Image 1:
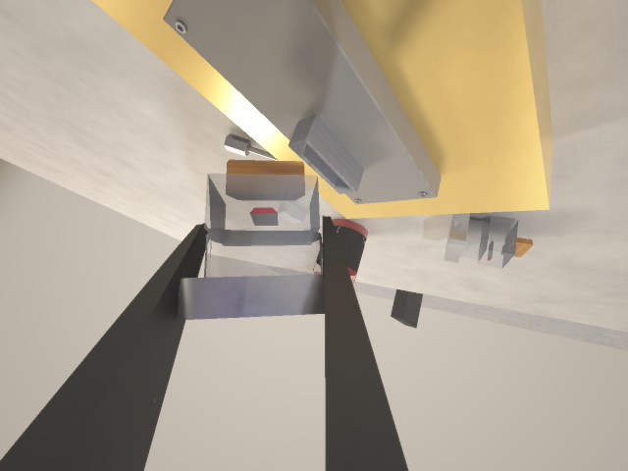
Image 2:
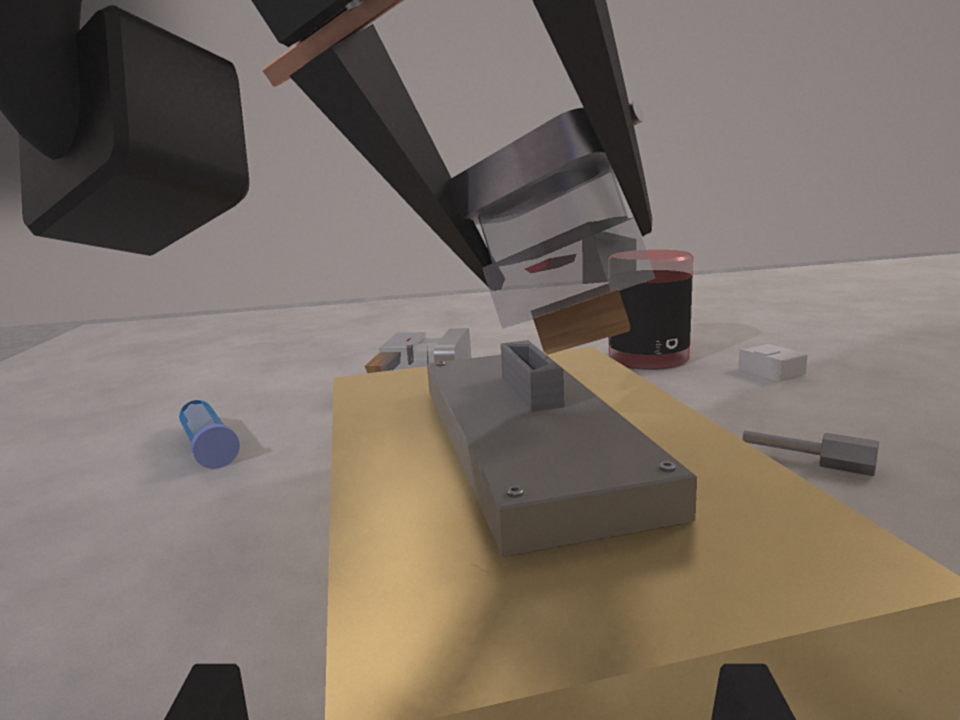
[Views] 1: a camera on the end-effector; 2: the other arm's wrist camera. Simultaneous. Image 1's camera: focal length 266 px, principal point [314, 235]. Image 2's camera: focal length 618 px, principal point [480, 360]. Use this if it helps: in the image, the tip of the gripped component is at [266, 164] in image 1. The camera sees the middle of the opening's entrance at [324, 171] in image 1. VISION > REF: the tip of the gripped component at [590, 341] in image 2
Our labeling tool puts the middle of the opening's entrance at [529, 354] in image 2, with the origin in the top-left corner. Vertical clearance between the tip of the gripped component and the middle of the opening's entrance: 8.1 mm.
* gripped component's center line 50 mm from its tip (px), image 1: [266, 274]
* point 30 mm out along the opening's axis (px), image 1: [304, 227]
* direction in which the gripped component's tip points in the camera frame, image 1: [-0.04, -0.97, 0.23]
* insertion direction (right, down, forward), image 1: [0.31, -0.90, 0.30]
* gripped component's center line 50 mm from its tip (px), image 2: [544, 199]
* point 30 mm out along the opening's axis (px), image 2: [526, 272]
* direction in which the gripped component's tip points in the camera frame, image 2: [0.31, 0.95, 0.02]
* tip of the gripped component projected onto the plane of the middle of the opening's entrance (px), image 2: [591, 364]
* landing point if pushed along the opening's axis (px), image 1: [273, 149]
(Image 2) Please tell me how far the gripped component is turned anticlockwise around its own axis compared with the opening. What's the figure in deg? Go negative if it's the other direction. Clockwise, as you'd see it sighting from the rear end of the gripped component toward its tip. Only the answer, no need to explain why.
41
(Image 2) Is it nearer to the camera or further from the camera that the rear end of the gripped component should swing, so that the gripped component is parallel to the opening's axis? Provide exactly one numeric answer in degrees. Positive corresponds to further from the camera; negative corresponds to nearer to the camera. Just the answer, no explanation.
-13
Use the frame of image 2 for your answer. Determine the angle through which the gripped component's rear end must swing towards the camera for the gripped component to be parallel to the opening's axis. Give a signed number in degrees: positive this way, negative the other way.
13
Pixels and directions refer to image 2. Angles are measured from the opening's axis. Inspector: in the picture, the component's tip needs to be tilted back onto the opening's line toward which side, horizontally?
Left
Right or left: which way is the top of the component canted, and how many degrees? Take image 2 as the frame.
Left, 16 degrees
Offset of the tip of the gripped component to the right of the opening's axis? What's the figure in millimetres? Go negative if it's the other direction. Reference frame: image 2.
21.4
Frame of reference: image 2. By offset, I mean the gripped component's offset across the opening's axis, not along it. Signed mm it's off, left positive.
-21.4 mm
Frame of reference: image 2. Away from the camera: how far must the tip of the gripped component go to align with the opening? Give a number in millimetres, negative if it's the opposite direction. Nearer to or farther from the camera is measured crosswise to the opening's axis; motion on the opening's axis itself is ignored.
14.8
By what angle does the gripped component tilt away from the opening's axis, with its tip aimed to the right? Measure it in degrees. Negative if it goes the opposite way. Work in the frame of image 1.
-21
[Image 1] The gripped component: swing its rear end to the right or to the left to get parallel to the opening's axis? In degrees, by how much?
left, 21 deg
